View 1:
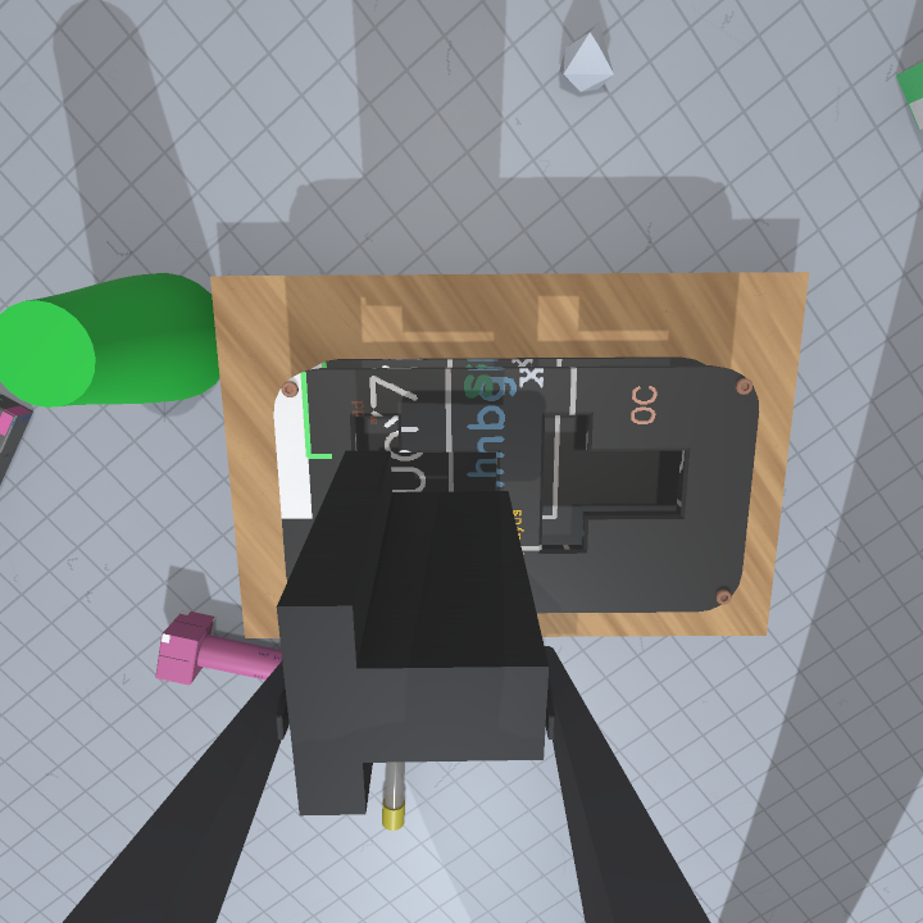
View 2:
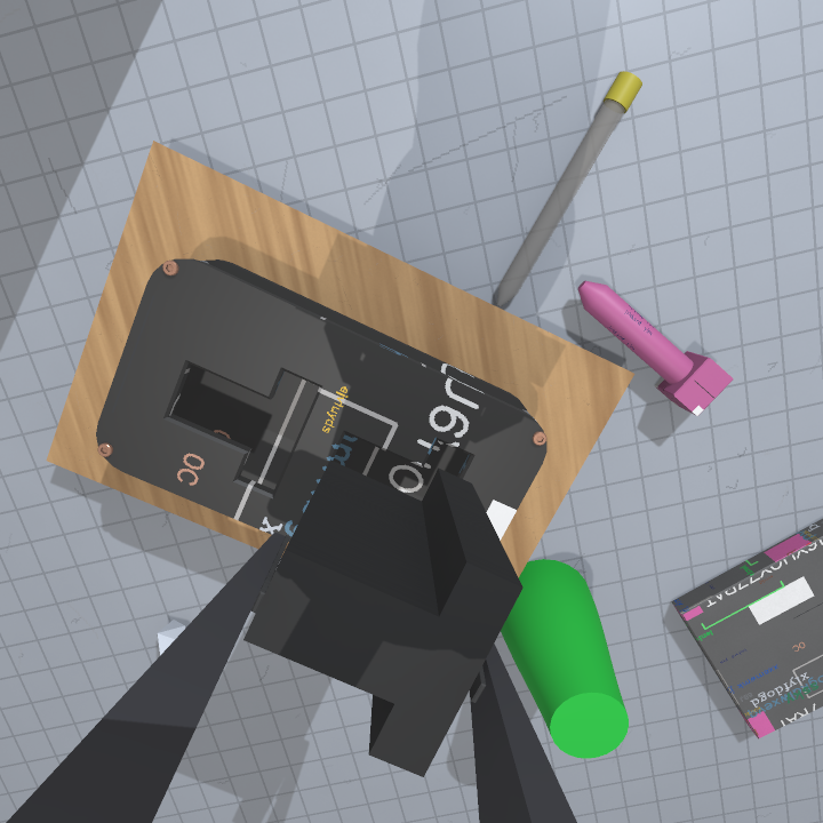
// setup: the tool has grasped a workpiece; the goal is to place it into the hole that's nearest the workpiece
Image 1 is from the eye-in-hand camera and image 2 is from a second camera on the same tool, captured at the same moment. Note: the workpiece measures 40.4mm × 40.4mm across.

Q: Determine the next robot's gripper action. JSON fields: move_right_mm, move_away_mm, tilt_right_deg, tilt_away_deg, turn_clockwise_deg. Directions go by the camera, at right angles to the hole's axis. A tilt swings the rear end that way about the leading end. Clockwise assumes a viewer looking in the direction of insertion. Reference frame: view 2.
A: {"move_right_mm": 1.7, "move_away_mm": 2.0, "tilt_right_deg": -1, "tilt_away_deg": 6, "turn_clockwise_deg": 0}
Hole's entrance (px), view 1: (426, 485)
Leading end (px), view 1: (429, 524)
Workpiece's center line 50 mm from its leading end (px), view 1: (422, 641)
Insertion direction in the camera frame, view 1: [0.00, -0.24, 0.97]
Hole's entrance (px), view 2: (389, 484)
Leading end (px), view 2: (380, 515)
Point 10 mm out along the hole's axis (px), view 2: (388, 495)
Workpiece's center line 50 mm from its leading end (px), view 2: (374, 591)
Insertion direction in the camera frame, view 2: [0.00, -0.24, 0.97]
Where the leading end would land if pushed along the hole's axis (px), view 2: (385, 478)
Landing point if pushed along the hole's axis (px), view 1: (434, 490)
